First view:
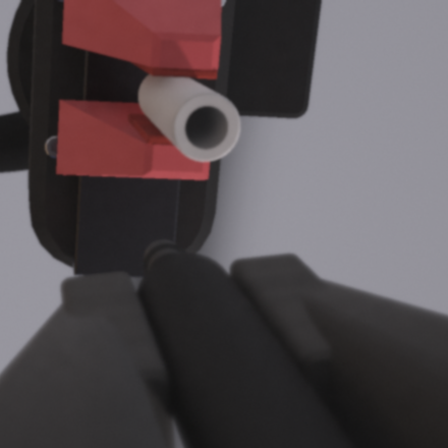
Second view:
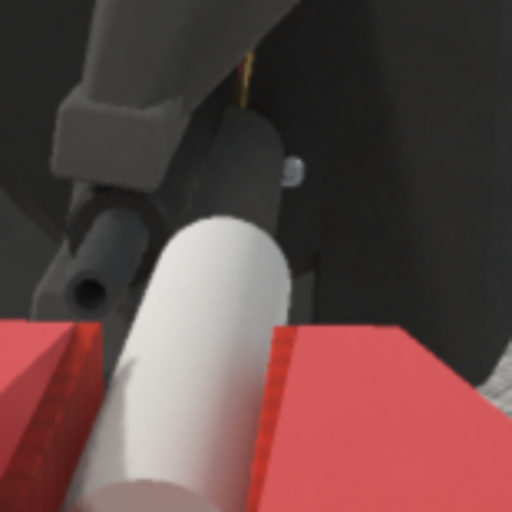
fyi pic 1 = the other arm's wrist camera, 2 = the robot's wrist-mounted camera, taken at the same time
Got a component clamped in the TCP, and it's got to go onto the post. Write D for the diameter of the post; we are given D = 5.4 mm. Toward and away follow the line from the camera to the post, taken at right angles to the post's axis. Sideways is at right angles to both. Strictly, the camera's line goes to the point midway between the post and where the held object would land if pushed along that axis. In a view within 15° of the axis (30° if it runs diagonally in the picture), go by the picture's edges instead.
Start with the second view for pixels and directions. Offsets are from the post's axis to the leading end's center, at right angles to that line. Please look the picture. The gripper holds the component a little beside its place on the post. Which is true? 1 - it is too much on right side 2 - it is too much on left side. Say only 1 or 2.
1

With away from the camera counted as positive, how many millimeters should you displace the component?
11.9 mm
